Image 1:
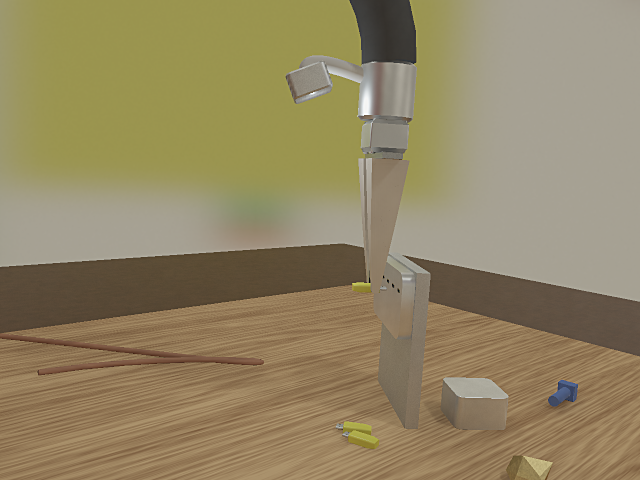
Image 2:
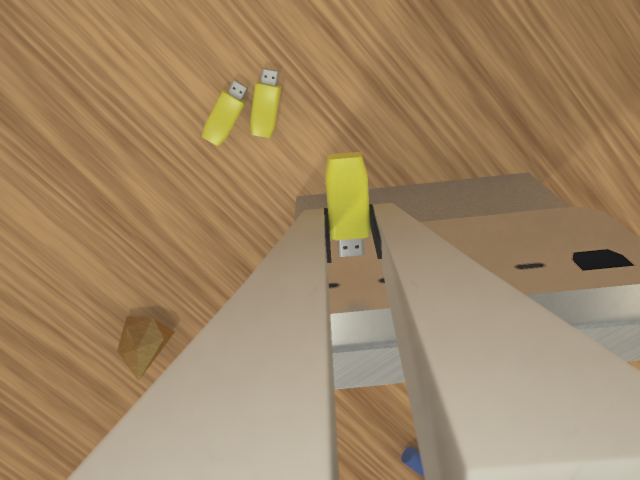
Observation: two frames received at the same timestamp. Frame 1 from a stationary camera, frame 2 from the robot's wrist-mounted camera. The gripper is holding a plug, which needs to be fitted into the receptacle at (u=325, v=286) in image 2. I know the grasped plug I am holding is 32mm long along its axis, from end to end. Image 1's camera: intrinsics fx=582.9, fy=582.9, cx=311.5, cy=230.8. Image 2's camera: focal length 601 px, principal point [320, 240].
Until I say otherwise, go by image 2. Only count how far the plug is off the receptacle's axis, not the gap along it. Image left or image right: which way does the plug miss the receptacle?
Image right

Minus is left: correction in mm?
-9.4 mm
